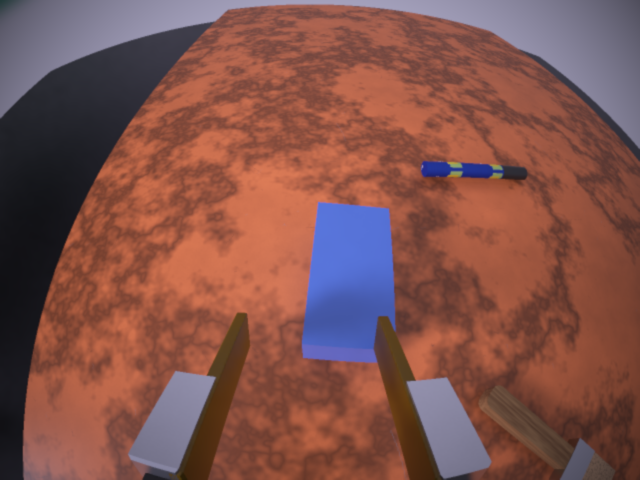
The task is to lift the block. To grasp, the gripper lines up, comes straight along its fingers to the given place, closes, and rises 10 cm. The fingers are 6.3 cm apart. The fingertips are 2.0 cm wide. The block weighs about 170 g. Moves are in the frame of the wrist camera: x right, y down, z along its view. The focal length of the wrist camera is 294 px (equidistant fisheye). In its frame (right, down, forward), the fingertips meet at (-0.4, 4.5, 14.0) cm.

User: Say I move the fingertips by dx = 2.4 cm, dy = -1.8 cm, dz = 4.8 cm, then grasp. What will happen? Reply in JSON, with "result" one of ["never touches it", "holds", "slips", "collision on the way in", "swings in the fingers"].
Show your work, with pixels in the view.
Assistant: Open fingertips: (301, 280) and (397, 282)
Their height above the table: 2.3 cm
Way in: clear.
The fingers overlap it by 3.2 cm from their tips.
Width at the pads: 5.2 cm
Once gripped, the pads press on it head-on.
Weight: about 170 g
Center of mass: (349, 280)
The pads can hold that.
Answer: {"result": "holds"}

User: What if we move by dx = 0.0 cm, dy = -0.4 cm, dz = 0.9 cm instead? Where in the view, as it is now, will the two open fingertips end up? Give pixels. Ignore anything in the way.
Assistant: (252, 317) and (372, 320)

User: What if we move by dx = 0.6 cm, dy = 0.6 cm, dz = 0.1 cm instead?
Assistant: (261, 340) and (385, 342)

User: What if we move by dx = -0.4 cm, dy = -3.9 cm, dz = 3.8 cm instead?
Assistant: (255, 249) and (358, 252)

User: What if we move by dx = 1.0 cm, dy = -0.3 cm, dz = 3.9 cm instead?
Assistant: (279, 306) and (380, 308)
